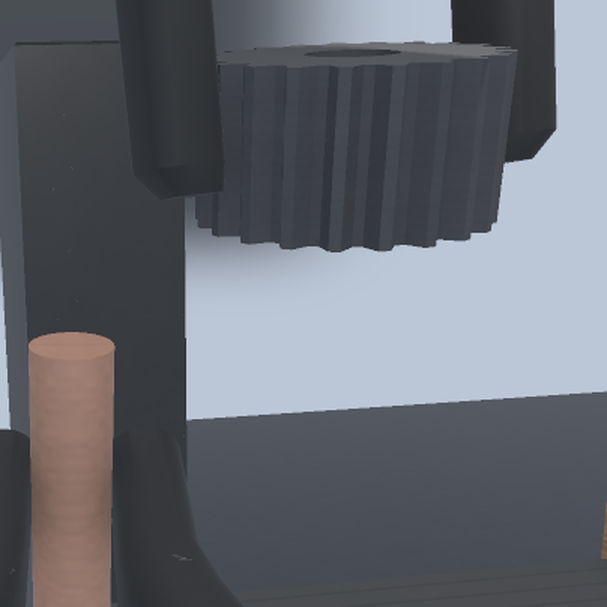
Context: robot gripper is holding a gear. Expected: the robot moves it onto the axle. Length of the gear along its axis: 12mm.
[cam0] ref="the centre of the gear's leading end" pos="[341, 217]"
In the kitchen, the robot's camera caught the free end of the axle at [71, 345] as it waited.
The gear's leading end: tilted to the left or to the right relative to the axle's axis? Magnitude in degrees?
Right, 2°
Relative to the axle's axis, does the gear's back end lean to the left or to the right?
Left
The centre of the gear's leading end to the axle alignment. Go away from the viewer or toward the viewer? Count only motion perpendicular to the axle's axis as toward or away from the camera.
Toward
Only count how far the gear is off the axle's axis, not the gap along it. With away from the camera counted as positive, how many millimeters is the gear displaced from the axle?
13.1 mm
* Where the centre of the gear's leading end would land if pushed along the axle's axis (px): [332, 304]
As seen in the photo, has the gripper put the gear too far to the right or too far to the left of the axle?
It has put it too far to the right.
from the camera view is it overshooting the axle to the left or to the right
to the right
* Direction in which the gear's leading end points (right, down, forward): [0.04, 0.90, 0.42]
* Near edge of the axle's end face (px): [65, 359]
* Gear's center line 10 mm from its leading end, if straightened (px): [356, 81]
